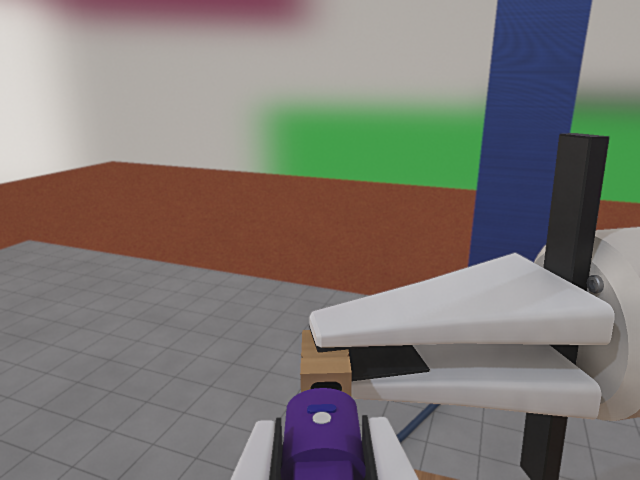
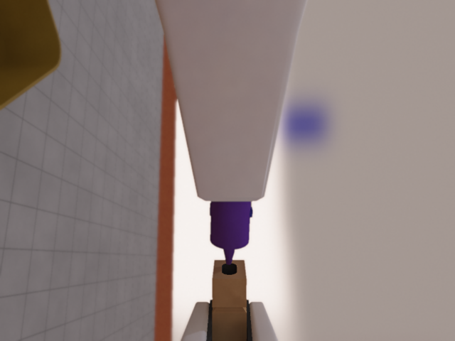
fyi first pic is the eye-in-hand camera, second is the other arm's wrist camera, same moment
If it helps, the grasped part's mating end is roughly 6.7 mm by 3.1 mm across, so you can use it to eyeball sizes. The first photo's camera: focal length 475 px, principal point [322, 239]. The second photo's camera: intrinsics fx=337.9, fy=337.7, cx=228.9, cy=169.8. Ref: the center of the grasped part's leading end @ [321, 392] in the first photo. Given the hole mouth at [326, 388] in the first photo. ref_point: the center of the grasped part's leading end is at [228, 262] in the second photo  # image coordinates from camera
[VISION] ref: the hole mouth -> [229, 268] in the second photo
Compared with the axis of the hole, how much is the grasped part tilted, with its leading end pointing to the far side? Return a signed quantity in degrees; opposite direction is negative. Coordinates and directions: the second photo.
0
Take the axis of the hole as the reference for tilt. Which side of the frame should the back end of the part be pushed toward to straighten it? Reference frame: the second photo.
Left
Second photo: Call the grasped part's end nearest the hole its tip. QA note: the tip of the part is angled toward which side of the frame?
Left
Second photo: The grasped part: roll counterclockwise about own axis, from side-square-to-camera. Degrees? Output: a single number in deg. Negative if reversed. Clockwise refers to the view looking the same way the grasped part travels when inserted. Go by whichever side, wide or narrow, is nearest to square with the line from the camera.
1
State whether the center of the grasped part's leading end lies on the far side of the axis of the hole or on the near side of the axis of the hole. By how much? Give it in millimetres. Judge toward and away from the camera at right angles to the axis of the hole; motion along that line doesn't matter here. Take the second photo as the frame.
Far side, 1.2 mm
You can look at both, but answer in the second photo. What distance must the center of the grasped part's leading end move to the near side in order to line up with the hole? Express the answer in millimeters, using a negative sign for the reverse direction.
1.2
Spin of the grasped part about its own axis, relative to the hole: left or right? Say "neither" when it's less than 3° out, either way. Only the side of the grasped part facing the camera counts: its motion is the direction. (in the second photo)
neither
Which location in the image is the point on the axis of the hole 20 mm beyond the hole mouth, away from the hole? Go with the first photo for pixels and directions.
[328, 447]
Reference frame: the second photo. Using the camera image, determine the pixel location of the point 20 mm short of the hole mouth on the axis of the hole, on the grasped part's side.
[229, 194]
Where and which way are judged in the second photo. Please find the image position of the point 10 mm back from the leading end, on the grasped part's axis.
[230, 226]
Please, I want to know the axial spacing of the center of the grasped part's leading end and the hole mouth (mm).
1.2 mm
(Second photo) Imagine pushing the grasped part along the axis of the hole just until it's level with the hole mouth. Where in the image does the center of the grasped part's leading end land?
[228, 266]
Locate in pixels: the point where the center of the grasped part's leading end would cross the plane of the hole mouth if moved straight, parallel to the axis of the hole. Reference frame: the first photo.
[321, 389]
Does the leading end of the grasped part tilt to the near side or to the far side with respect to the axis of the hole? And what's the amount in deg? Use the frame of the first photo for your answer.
Far side, 2°
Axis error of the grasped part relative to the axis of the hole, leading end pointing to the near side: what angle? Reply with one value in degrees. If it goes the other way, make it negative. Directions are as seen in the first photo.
-2
